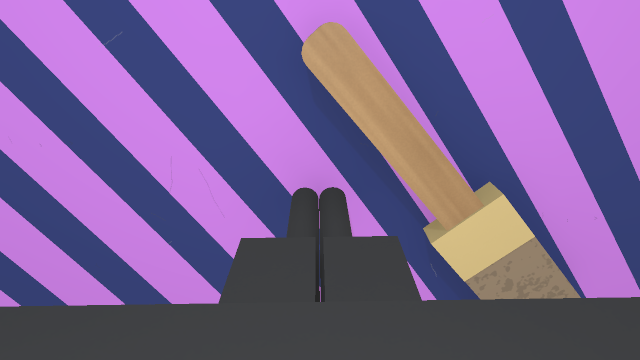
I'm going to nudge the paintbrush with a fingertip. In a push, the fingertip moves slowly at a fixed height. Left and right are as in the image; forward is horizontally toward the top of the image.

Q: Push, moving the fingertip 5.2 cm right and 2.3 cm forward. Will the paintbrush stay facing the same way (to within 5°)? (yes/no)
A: no

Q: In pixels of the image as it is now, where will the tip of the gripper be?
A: [449, 151]

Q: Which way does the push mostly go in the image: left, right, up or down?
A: right
